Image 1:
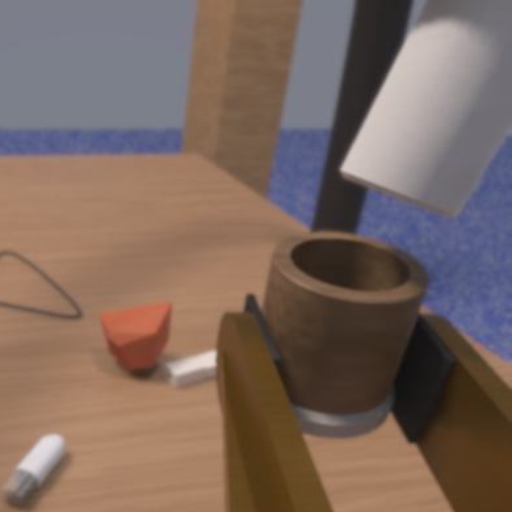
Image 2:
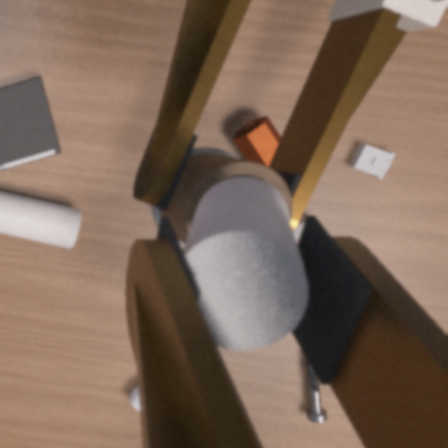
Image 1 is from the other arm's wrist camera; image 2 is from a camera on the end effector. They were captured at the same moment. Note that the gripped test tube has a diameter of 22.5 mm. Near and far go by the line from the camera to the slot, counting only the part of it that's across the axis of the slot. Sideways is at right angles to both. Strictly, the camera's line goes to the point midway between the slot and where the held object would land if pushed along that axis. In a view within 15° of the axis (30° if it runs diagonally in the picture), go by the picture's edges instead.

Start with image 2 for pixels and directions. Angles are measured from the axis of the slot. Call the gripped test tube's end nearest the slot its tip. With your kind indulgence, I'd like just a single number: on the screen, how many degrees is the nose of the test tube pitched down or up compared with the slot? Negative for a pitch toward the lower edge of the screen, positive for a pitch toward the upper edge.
+11°
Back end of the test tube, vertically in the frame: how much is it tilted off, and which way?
11°, down
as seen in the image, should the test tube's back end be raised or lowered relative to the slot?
it should be raised.
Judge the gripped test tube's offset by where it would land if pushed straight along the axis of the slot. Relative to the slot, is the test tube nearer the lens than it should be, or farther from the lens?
Nearer
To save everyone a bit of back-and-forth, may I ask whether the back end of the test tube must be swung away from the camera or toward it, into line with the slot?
Away
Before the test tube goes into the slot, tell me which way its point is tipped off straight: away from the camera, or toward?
Away
